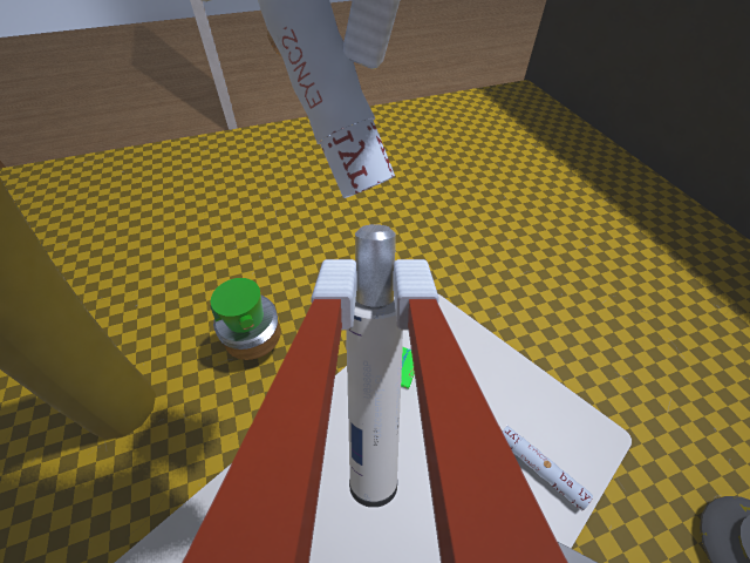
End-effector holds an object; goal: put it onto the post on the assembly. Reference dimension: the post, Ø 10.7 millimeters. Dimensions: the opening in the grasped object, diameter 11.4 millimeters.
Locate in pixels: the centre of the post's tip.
(375, 228)
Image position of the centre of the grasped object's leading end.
(369, 187)
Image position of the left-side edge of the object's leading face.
(343, 198)
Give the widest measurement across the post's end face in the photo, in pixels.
30 px
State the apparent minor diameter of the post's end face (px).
8 px
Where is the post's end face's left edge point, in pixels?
(360, 228)
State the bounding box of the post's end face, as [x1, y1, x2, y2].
[360, 224, 390, 232]
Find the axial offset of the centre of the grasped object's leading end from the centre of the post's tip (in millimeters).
9.6 mm
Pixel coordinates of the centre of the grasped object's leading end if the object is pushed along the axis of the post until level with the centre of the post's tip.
(369, 223)
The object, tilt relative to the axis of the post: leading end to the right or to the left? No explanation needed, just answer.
right
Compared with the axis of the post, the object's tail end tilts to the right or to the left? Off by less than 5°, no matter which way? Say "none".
left
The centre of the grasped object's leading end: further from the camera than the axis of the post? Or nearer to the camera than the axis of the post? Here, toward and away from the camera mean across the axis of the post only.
further
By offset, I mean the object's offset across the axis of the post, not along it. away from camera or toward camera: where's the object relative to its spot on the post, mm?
away from camera, 5.3 mm
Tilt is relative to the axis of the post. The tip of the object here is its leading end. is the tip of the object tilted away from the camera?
no
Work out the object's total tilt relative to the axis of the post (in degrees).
24°
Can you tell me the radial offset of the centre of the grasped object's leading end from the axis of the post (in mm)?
5.5 mm
